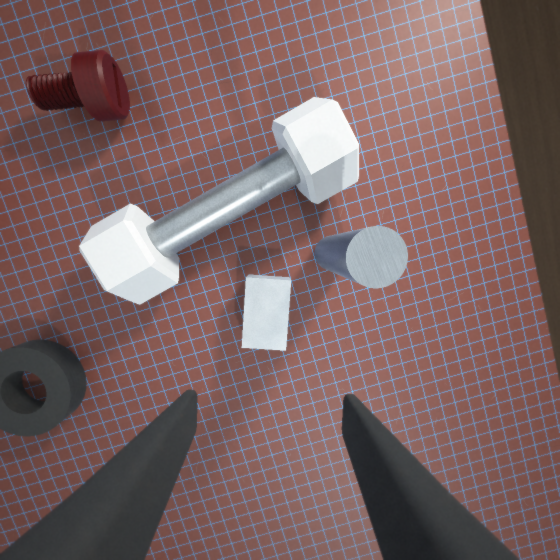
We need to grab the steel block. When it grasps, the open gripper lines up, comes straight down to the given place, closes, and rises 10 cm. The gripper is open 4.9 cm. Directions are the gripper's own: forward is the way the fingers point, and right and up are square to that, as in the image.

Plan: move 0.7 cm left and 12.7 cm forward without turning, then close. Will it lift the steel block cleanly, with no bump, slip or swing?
Yes
